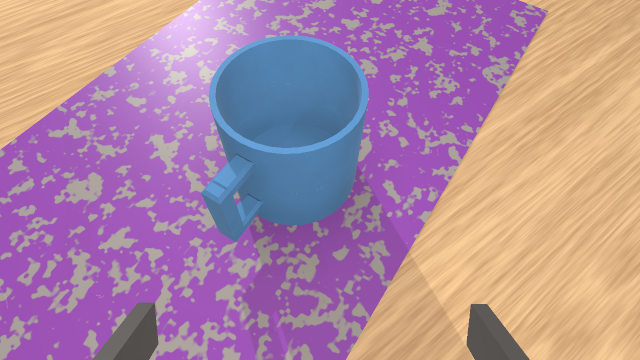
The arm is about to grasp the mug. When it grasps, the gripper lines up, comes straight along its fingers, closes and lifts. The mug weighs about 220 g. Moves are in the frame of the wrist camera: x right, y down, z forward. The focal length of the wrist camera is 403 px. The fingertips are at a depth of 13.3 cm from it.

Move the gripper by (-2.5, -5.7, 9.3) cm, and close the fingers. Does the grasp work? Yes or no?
Yes

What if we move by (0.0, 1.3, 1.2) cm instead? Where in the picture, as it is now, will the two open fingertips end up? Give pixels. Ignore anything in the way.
(169, 347) and (456, 347)

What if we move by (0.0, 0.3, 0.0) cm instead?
(156, 331) and (468, 332)

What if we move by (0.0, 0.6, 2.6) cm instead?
(183, 314) and (444, 315)

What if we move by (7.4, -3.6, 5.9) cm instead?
(363, 203) and (578, 205)

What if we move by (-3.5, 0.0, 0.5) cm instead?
(59, 317) and (360, 318)

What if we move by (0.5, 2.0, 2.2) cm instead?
(192, 354) and (459, 355)

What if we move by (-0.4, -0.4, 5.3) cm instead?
(195, 272) and (418, 273)
